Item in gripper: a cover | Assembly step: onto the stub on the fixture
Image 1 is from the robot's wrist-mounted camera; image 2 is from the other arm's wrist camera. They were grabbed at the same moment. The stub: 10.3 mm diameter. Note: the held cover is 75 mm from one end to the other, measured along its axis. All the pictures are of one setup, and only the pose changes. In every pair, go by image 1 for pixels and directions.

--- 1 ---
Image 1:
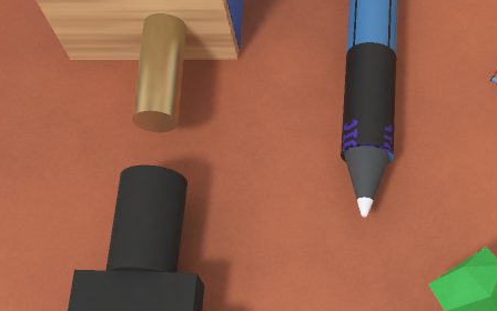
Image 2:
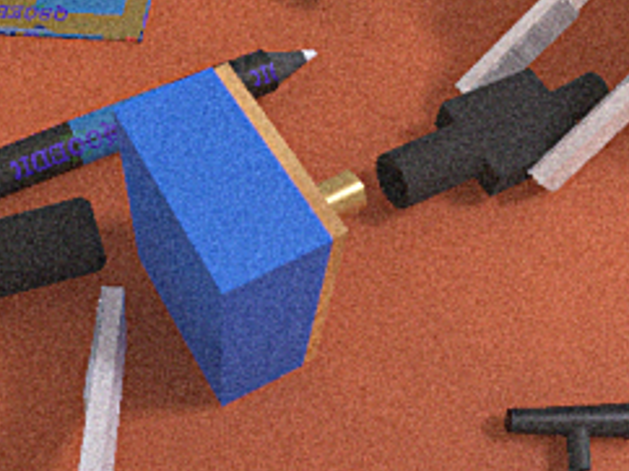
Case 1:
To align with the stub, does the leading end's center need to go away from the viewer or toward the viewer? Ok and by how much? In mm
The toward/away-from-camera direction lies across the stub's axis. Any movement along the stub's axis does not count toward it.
toward, 5.0 mm
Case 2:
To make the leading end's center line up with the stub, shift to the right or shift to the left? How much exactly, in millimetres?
left, 1.2 mm
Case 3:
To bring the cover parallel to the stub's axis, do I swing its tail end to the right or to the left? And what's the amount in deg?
right, 2°
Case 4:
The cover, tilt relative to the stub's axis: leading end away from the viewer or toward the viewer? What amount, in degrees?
toward, 2°
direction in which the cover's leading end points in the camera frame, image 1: [0.03, -0.93, 0.36]

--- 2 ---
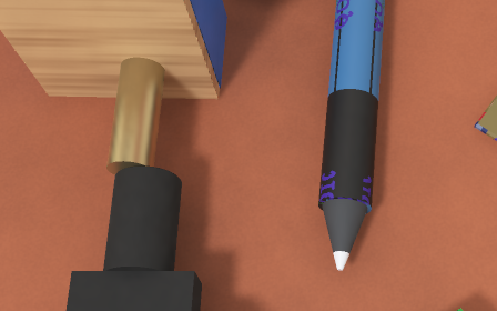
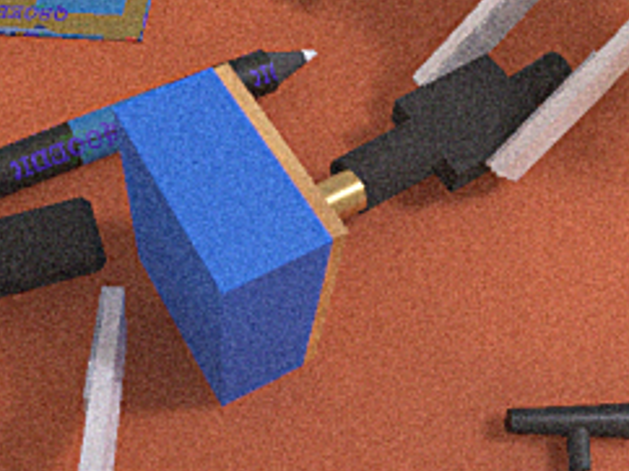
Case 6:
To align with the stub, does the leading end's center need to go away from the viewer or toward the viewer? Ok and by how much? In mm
toward, 2.9 mm
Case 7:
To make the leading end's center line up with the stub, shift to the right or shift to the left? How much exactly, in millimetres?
left, 4.4 mm
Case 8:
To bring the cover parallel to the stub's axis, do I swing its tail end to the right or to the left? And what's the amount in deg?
left, 1°
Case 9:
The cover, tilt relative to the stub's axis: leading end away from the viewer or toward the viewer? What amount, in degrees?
away, 3°
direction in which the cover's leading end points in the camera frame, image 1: [-0.01, -0.92, 0.39]

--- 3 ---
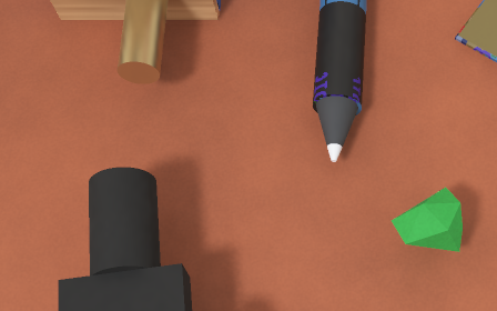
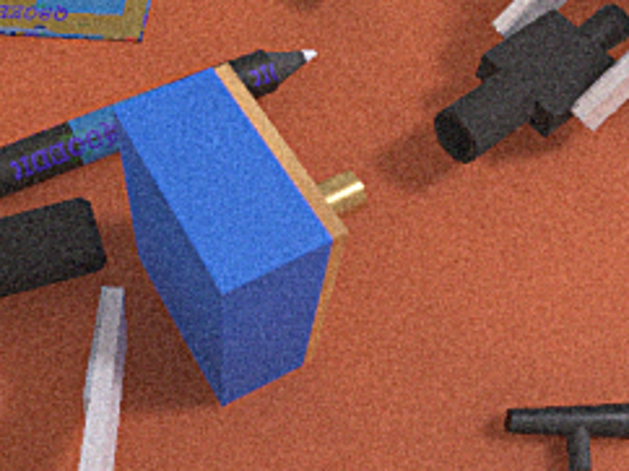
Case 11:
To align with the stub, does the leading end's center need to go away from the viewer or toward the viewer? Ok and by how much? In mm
away, 1.6 mm
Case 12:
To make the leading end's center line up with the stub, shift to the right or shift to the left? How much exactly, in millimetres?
right, 0.7 mm
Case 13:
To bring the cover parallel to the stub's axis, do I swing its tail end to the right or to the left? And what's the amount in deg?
left, 7°
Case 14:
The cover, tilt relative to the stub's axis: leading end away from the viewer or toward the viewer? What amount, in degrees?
away, 3°
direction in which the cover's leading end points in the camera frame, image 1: [-0.15, -0.91, 0.39]

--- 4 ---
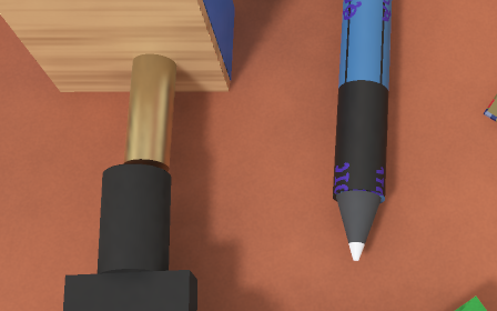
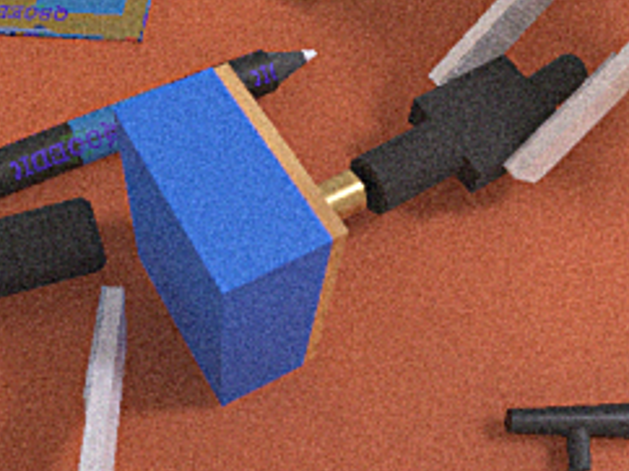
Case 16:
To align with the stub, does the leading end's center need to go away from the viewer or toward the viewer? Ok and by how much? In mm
away, 0.9 mm
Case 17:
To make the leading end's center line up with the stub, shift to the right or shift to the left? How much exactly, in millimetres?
right, 1.9 mm
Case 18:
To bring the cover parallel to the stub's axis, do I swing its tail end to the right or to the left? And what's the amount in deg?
left, 2°
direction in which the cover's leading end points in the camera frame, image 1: [-0.05, -0.95, 0.31]

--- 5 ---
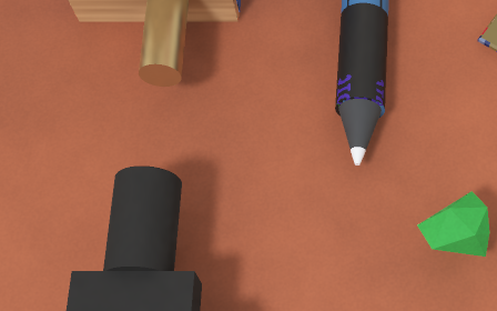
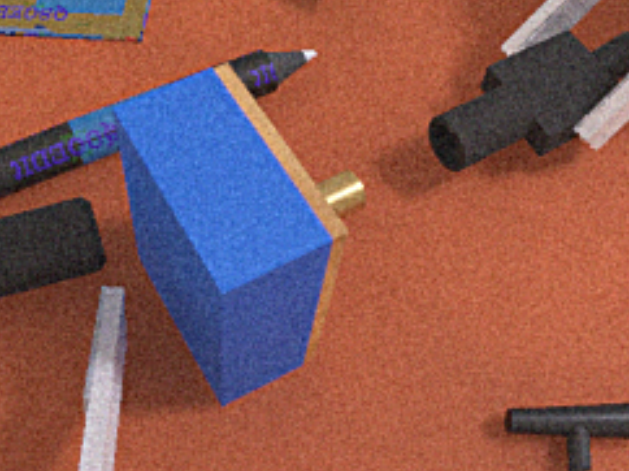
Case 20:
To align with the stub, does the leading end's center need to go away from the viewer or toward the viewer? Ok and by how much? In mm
0.0 mm
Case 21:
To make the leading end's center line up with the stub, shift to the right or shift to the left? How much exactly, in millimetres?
0.0 mm
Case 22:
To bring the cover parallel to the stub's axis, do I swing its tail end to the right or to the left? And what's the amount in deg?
0°
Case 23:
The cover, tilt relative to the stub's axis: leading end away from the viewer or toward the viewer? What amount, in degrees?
0°
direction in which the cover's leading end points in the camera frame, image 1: [-0.01, -0.92, 0.39]

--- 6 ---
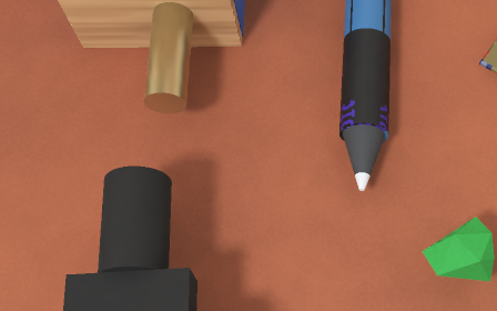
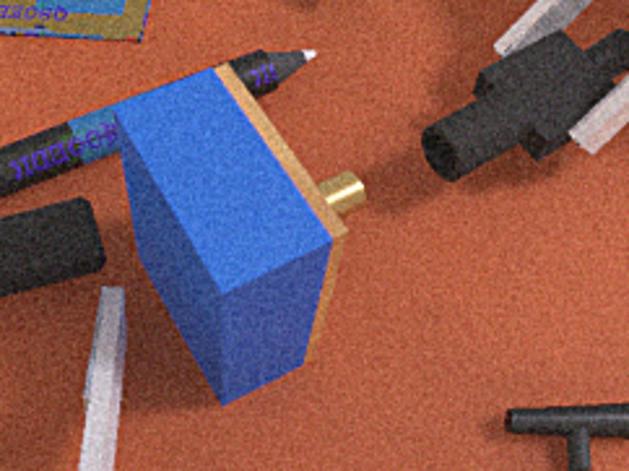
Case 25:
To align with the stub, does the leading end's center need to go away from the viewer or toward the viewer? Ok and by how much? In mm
away, 2.8 mm
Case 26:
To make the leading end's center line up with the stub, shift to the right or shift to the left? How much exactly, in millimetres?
right, 4.5 mm
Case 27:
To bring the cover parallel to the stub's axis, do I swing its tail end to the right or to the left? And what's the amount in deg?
left, 3°
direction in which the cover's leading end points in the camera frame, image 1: [-0.06, -0.92, 0.39]
